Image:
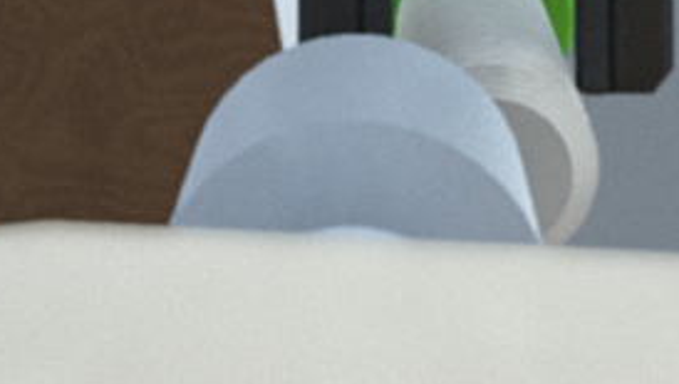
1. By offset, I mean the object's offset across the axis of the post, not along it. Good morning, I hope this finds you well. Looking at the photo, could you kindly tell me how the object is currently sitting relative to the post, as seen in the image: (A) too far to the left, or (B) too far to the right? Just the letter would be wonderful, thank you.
A
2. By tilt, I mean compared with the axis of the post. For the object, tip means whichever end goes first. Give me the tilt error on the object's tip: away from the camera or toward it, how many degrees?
Toward the camera, 3°
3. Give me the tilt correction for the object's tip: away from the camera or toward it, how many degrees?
Away from the camera, 3°
